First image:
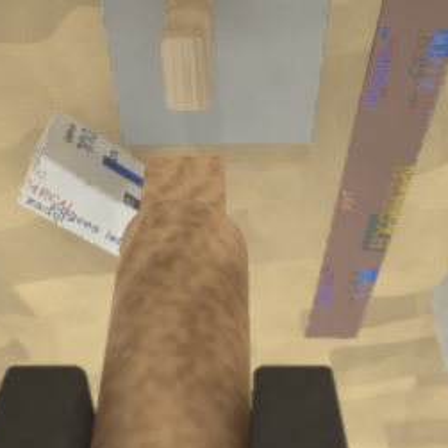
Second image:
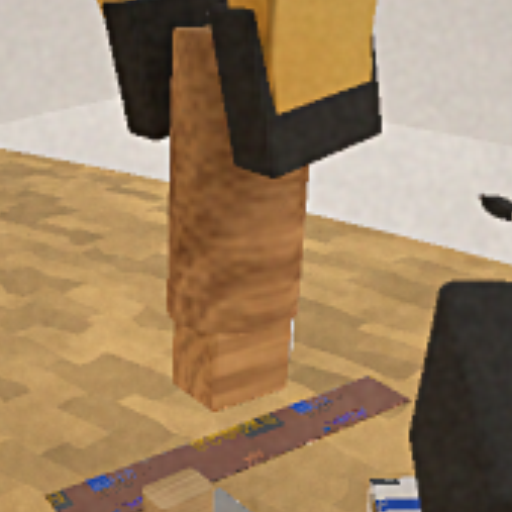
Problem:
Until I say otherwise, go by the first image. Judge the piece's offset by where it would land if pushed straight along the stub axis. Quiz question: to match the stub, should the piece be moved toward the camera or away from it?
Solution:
Toward it

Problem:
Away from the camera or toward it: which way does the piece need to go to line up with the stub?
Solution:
toward

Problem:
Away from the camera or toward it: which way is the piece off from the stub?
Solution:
away

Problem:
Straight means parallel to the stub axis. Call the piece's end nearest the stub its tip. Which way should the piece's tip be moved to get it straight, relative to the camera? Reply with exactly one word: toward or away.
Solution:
away

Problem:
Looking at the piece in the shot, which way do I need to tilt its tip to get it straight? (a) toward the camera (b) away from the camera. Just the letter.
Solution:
b

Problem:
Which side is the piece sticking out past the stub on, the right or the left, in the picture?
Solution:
right

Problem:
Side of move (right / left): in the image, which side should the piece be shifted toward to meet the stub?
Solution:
Left
